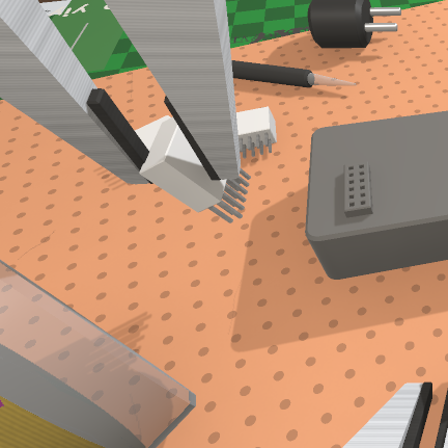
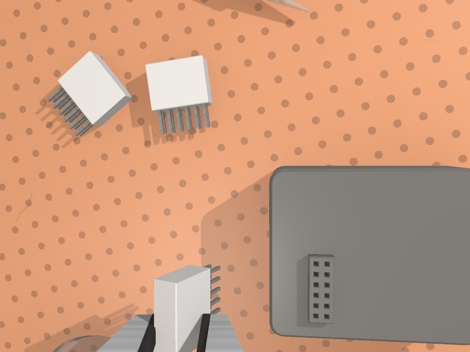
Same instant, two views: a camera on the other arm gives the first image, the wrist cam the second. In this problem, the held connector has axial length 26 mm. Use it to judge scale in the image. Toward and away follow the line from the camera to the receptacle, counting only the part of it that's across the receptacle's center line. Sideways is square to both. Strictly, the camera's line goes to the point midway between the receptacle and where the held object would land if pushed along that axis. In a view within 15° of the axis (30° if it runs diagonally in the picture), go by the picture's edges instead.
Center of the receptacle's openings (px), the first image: [356, 184]
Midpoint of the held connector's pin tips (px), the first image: [240, 199]
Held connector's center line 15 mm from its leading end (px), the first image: [199, 167]
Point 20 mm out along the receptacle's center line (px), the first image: [339, 135]
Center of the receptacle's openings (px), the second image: [321, 290]
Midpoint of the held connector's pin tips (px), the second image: [214, 292]
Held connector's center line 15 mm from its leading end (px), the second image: [188, 307]
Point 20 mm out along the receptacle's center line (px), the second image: [326, 314]
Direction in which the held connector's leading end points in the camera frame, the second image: [0.47, -0.04, 0.88]
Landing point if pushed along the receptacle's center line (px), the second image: [215, 290]
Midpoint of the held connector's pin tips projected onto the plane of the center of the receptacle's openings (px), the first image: [244, 204]
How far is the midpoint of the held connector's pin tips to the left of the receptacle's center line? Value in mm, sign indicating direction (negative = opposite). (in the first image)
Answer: 33.4
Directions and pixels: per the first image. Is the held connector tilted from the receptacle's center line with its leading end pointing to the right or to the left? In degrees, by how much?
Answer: 19.6 degrees right
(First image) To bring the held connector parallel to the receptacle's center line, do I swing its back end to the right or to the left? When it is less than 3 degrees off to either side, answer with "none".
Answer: Right
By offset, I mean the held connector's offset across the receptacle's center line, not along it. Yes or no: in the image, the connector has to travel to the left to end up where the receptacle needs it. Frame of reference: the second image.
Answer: No
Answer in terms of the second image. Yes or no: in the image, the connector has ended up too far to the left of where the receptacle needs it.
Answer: Yes
